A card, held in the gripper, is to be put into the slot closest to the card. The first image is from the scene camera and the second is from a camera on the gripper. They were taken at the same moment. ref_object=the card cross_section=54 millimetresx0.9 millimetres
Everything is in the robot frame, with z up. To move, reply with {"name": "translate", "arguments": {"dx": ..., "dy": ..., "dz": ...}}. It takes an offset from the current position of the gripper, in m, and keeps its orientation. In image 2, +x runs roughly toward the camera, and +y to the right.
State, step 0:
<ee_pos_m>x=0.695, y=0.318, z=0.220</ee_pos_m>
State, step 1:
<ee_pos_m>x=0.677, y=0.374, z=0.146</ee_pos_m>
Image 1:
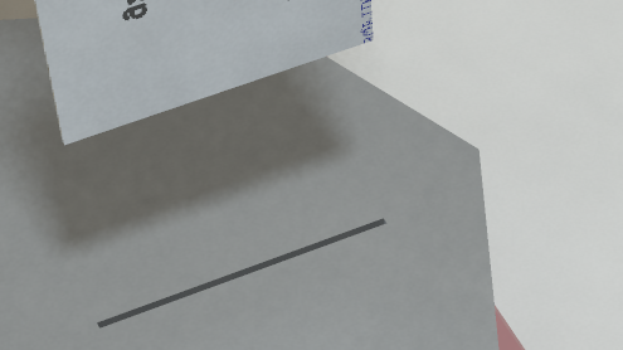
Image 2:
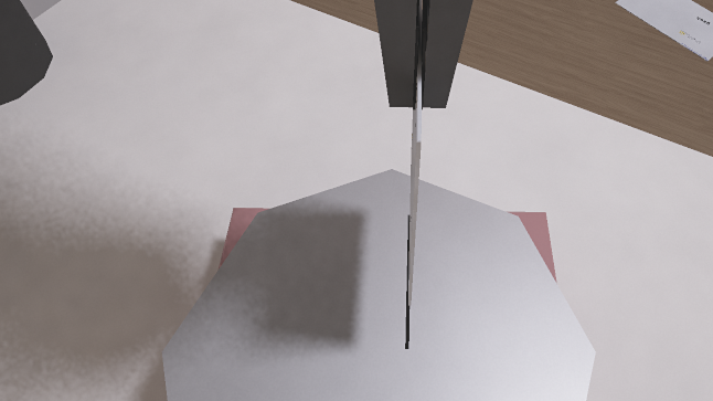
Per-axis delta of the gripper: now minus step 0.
x=-0.018, y=0.056, z=-0.074
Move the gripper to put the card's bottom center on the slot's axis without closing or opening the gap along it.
{"name": "translate", "arguments": {"dx": 0.000, "dy": 0.000, "dz": 0.000}}
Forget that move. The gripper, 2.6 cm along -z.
{"name": "translate", "arguments": {"dx": 0.000, "dy": 0.000, "dz": -0.026}}
